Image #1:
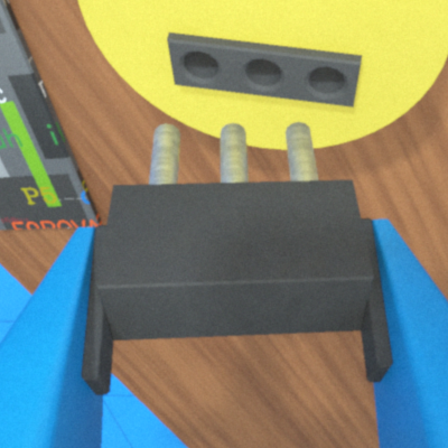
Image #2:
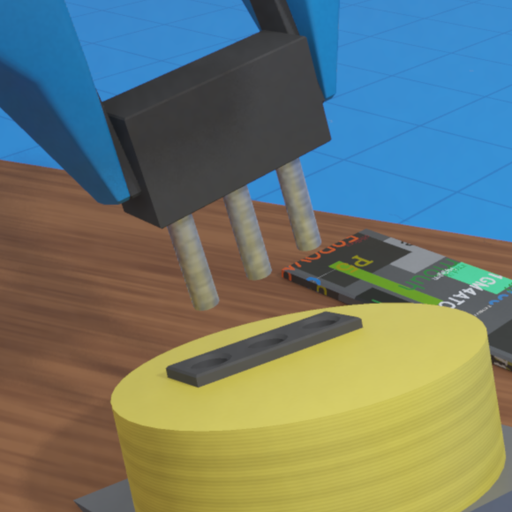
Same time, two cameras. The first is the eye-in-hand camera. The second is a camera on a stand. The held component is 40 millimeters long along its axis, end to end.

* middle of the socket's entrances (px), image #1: (262, 75)
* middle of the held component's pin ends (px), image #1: (233, 133)
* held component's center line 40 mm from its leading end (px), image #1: (238, 310)
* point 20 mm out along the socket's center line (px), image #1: (244, 158)
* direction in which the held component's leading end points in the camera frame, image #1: [-0.07, -0.73, 0.68]
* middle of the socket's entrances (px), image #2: (265, 340)
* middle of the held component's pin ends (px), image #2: (259, 273)
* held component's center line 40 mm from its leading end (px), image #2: (199, 71)
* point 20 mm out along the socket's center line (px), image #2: (244, 234)
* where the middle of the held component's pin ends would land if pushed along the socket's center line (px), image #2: (270, 332)
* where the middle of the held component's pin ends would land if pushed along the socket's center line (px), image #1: (244, 88)

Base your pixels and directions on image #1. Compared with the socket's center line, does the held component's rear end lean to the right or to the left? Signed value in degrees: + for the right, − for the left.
10

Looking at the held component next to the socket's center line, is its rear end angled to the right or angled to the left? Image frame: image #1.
right

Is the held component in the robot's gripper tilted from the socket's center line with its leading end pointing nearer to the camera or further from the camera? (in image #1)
further

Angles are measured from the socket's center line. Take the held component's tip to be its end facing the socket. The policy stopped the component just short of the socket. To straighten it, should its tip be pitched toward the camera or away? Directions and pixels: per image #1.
Its tip should be pitched toward the camera.

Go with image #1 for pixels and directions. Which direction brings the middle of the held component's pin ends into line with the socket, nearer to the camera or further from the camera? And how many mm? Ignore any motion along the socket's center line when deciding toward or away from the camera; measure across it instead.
nearer, 5 mm

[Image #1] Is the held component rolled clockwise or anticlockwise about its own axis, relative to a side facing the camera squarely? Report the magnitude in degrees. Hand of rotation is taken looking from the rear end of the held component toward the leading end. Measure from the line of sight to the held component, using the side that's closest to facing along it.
0°
